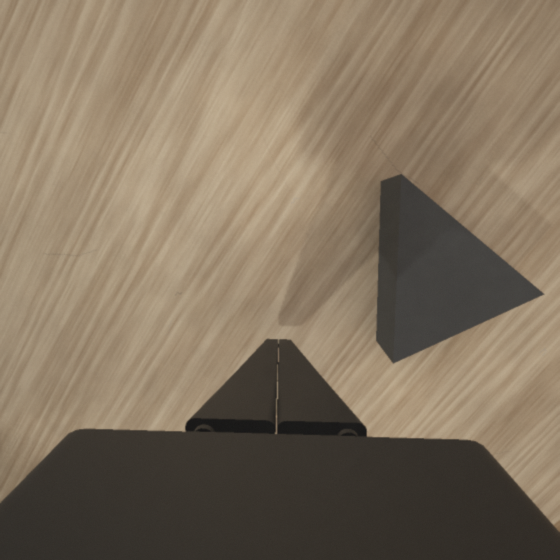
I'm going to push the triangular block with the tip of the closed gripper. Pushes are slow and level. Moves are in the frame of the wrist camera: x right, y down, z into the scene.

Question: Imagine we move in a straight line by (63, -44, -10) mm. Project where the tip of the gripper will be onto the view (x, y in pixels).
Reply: (407, 257)

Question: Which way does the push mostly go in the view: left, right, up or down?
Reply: right

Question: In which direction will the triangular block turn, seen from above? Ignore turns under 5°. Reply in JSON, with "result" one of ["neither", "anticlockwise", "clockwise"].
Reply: {"result": "clockwise"}

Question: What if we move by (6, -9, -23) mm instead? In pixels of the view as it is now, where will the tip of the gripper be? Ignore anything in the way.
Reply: (291, 334)
